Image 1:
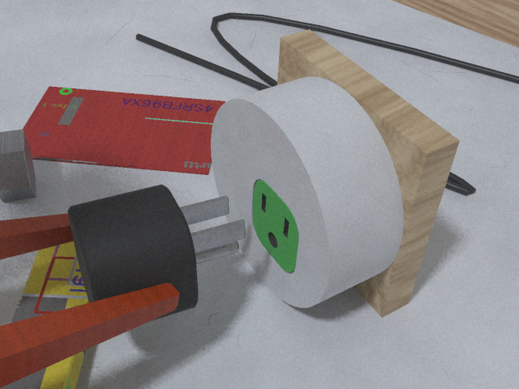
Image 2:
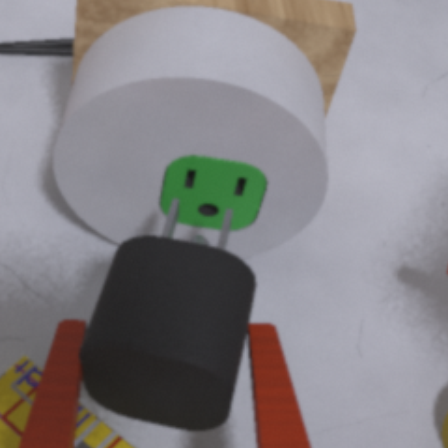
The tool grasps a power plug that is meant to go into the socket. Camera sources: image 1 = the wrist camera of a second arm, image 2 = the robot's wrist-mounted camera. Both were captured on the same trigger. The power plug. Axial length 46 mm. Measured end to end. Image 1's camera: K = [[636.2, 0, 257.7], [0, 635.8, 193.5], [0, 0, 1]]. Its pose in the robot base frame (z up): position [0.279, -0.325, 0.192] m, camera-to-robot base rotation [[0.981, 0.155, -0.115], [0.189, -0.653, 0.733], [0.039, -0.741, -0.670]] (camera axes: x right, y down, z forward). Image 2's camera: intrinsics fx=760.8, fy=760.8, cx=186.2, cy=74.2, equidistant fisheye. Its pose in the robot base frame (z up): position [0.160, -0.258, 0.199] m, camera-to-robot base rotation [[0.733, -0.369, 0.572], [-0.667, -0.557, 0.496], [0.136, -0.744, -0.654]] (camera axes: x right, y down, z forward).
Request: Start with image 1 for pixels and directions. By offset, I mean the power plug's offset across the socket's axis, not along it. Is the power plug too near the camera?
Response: Yes

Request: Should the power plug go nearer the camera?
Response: No

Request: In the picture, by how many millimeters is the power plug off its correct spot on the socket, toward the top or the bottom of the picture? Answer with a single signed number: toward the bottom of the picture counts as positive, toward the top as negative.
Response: -4 mm

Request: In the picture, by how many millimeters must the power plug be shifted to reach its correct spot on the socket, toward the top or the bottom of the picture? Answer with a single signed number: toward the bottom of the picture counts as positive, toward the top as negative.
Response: +4 mm

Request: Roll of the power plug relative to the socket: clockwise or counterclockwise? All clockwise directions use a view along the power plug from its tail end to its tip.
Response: counterclockwise

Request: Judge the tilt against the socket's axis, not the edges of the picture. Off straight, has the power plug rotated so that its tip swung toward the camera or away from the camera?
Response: Toward the camera

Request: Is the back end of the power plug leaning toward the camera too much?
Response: No

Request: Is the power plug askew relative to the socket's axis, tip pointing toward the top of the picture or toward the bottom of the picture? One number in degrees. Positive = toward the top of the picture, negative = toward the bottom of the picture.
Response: -6.5

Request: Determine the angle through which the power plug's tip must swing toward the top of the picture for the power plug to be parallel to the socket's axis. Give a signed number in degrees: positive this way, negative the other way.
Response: 6.5

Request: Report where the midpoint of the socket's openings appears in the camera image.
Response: [273, 227]

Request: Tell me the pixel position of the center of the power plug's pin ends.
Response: [236, 229]

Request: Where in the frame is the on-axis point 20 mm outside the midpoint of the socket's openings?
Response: [217, 250]

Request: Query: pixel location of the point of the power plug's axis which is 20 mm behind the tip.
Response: [173, 246]

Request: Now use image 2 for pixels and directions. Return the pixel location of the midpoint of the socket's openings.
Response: [212, 195]

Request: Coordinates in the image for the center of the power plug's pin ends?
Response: [201, 225]

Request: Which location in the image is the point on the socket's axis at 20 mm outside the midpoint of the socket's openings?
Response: [206, 259]

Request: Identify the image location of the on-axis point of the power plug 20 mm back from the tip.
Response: [182, 291]

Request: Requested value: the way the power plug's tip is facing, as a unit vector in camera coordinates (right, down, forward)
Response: [0.22, -0.61, 0.76]

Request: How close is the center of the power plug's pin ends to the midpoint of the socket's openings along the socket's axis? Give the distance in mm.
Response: 12 mm

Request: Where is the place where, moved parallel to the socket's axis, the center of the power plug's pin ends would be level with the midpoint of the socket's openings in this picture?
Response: [205, 187]

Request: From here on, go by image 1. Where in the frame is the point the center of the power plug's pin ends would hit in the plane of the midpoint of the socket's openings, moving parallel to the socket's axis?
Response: [270, 215]

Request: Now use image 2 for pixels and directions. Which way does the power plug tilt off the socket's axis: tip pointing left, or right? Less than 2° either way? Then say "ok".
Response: right
